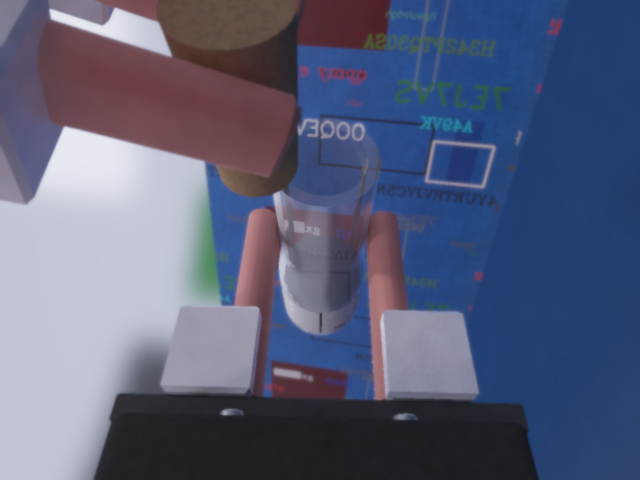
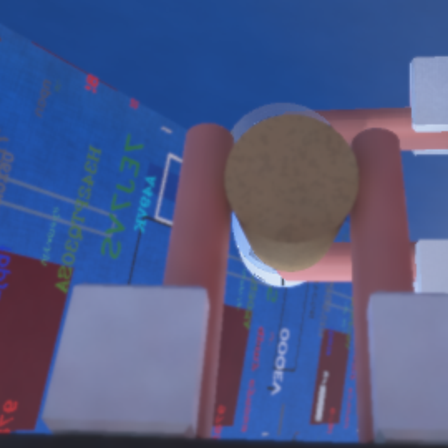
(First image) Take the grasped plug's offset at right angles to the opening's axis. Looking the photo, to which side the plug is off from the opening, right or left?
Left

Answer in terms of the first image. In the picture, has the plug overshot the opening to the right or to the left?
It has overshot to the left.

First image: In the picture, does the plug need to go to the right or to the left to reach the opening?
It needs to go to the right.
